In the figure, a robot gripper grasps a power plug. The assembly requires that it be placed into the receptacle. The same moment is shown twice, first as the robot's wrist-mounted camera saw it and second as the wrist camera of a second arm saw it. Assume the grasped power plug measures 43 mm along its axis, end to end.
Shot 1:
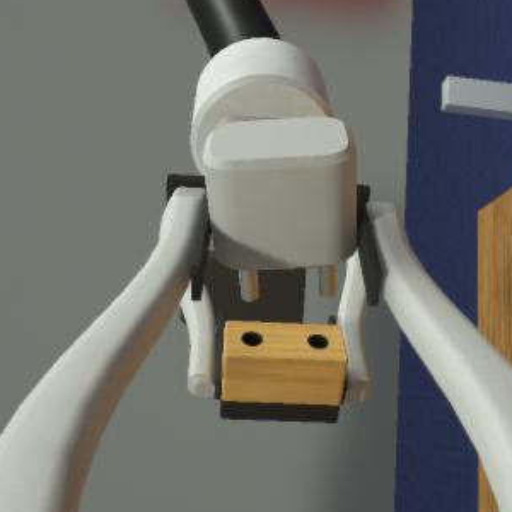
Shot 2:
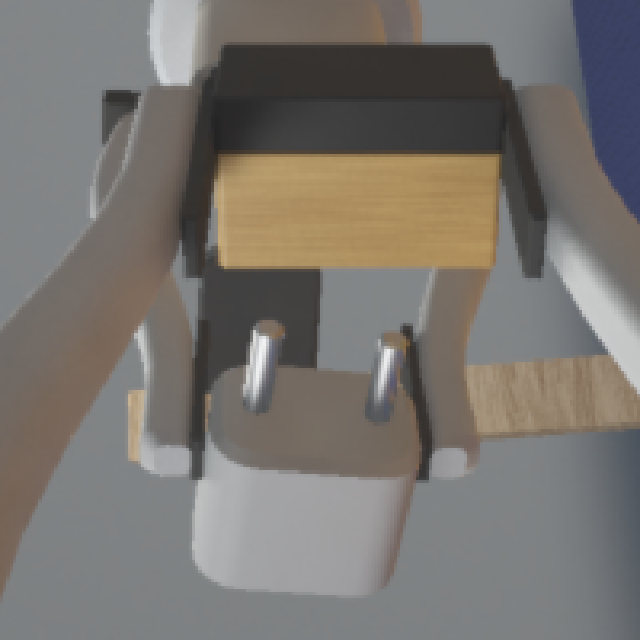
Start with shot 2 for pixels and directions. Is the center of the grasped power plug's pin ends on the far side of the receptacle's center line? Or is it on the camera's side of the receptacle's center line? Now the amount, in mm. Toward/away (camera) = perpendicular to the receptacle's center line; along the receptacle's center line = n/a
16 mm to the far side
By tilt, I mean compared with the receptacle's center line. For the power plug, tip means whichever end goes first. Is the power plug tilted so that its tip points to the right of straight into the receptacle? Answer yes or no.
yes
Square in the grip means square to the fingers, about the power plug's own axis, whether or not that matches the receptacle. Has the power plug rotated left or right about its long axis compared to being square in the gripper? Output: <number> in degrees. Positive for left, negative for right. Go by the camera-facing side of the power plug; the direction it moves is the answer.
0
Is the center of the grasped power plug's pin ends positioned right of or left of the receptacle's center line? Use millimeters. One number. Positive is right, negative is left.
-3
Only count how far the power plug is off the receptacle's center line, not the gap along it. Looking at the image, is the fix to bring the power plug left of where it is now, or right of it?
The fix is to bring it right.
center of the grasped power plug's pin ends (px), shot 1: [288, 295]
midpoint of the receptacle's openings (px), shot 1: [285, 340]
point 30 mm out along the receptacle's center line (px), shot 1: [295, 252]
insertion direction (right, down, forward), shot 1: [-0.08, 0.90, 0.44]
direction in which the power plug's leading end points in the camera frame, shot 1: [0.07, 0.89, 0.44]
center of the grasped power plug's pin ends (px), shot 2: [332, 332]
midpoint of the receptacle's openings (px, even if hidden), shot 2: [355, 234]
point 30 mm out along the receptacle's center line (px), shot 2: [353, 415]
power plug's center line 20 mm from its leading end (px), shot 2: [312, 434]
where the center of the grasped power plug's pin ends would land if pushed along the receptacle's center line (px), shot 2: [333, 169]
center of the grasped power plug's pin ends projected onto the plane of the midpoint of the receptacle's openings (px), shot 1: [278, 381]
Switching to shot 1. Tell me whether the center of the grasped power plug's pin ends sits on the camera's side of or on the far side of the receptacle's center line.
camera's side
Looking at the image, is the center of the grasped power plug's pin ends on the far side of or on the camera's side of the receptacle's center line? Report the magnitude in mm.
16 mm to the camera's side
